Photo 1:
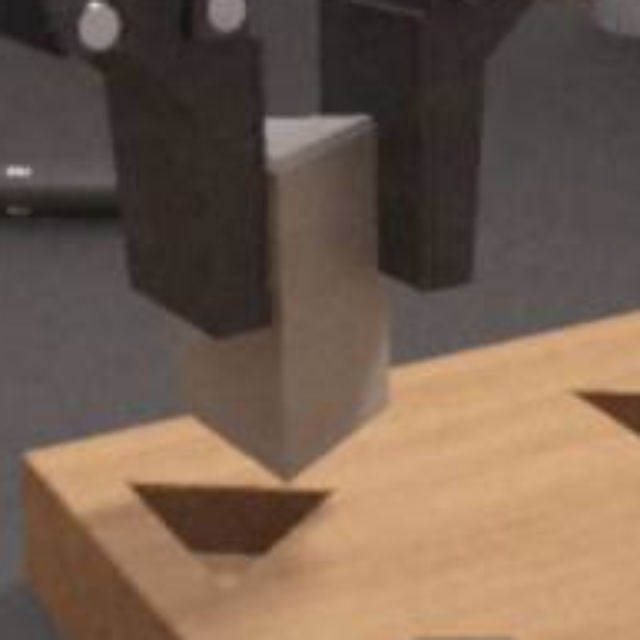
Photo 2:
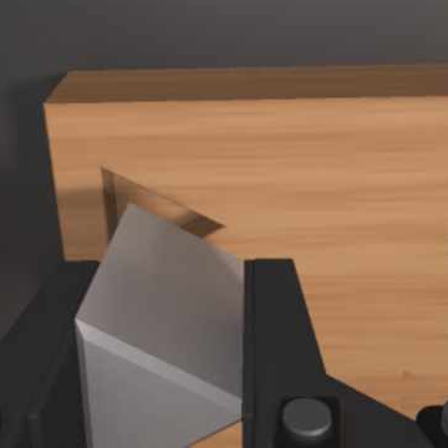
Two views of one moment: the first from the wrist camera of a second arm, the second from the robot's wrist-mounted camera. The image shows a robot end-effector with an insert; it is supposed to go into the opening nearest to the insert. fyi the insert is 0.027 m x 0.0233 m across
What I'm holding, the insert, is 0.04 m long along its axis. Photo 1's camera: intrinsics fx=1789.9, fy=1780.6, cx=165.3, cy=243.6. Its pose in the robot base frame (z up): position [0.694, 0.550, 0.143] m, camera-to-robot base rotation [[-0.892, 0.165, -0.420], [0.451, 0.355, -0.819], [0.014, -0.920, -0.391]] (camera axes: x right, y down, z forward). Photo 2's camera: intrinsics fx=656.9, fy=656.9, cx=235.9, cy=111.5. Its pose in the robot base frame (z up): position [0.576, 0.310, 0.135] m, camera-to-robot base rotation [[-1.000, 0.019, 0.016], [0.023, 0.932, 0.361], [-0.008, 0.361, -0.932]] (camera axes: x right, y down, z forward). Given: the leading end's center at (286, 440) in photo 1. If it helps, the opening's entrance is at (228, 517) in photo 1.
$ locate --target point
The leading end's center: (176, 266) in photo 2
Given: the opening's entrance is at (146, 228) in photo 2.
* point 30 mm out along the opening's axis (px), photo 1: (235, 306)
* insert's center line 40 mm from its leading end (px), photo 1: (276, 134)
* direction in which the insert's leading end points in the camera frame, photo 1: [0.05, 0.95, 0.30]
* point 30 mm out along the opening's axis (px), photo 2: (120, 328)
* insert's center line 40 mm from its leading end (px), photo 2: (142, 415)
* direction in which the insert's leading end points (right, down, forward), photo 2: [0.02, -0.25, 0.97]
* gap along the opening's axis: 10.6 mm
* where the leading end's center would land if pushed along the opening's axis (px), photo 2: (181, 236)
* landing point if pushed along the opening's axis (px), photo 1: (282, 512)

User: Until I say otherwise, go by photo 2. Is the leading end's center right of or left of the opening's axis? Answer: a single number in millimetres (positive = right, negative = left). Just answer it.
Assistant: 7.2

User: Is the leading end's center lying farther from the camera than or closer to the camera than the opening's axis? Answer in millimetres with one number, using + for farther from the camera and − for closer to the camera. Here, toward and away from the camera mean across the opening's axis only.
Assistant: 0.2

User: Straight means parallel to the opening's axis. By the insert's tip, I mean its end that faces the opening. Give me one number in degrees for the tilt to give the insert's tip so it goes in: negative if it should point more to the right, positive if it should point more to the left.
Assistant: +2°

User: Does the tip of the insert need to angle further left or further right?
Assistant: Further left

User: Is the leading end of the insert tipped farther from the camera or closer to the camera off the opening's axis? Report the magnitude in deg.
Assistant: farther, 6°
